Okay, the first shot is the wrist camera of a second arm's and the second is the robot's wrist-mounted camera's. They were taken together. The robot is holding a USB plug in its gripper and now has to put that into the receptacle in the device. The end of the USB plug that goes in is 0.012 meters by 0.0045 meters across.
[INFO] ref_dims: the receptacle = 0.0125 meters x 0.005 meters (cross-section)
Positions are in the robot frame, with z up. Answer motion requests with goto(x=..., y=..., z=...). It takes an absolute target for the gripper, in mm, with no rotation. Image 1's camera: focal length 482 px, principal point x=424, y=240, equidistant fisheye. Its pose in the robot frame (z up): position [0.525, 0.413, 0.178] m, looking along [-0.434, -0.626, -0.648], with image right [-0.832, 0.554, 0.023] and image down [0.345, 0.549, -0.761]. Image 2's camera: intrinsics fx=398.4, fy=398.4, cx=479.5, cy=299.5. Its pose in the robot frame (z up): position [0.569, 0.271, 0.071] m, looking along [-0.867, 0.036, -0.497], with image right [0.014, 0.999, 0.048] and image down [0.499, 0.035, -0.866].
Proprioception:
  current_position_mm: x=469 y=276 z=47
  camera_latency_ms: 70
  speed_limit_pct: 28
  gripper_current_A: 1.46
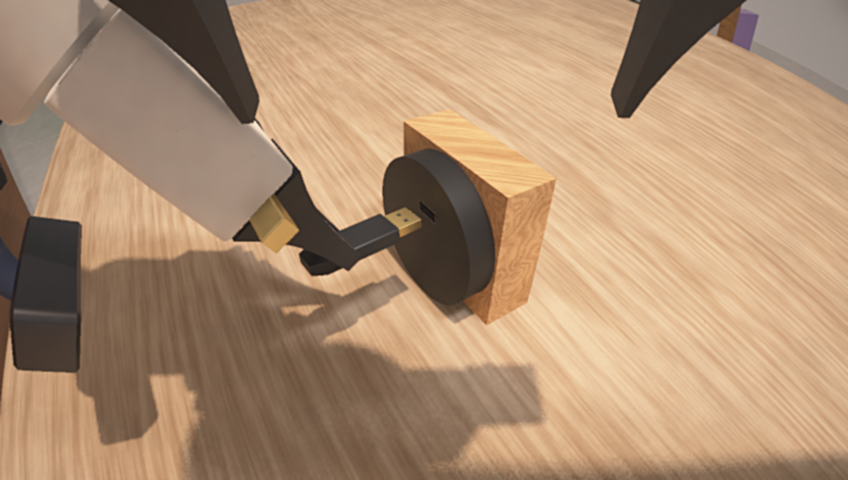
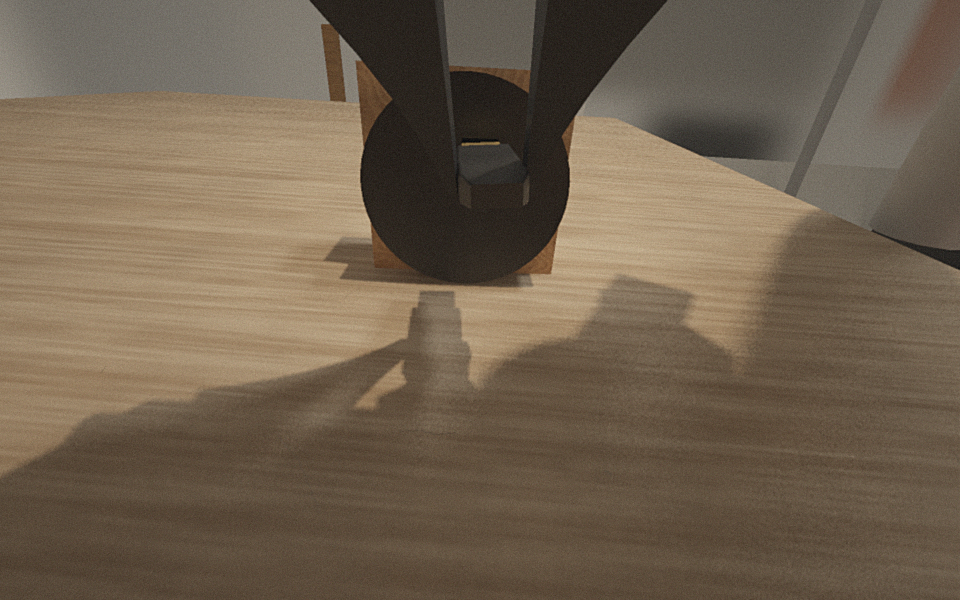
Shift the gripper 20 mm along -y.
goto(x=469, y=256, z=47)
